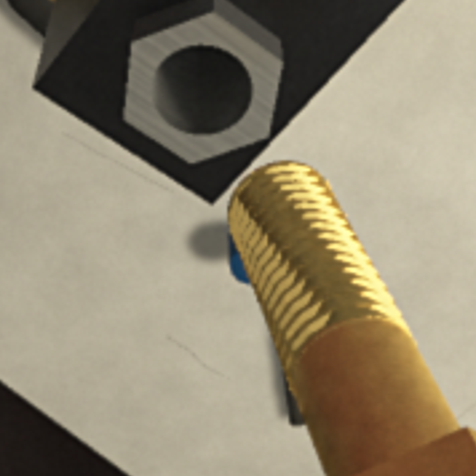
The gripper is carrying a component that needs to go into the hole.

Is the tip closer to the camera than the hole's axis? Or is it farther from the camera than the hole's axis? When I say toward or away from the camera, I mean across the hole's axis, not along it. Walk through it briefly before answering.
Tip at [278, 206], hole at [202, 91]
Gap along the axis ≈ 38.1 mm
Pushed straight in, it lands at [270, 103]
Its miss has a component of 14.3 px farther from the camera
Scale that way ≈ 4.34 px/mm
Offset = 14.3 / 4.34 = 3.3 mm
Answer: farther
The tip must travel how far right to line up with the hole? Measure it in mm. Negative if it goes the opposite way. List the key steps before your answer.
Tip at [278, 206], hole at [202, 91]
Gap along the axis ≈ 38.1 mm
Pushed straight in, it lands at [270, 103]
Its miss has a component of 68.0 px right
Scale that way ≈ 4.88 px/mm
Offset = 68.0 / 4.88 = 13.9 mm
Answer: -13.9
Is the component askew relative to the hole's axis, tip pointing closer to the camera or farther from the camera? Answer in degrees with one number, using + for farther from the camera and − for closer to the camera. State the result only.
2
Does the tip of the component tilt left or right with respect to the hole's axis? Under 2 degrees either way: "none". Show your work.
Tip at [278, 206]
50 mm back along its center line: [360, 382]
If it were straight, that would be at [294, 397]
The difference has a component of 66.3 px right
At about 6.86 px/mm, that's 66.3 / 6.86 = 9.7 mm
Its back end leans asin(9.7 / 50) = 11° that way, so its tip points left
Answer: left
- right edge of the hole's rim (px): [252, 89]
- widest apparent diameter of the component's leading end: 100 px
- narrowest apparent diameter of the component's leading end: 83 px
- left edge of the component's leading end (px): [229, 213]
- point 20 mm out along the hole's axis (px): [201, 141]
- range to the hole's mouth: 24.2 cm
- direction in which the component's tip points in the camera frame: [-0.20, -0.56, 0.80]
